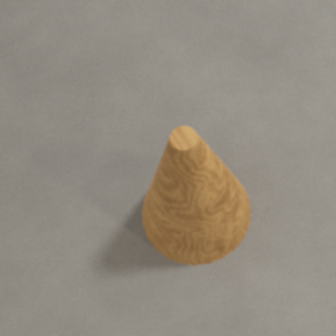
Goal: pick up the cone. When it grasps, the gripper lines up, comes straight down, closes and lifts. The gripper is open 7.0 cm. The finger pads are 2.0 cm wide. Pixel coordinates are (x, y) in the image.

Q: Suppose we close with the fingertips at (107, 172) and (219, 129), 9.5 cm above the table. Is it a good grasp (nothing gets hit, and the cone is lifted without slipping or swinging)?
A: Yes.
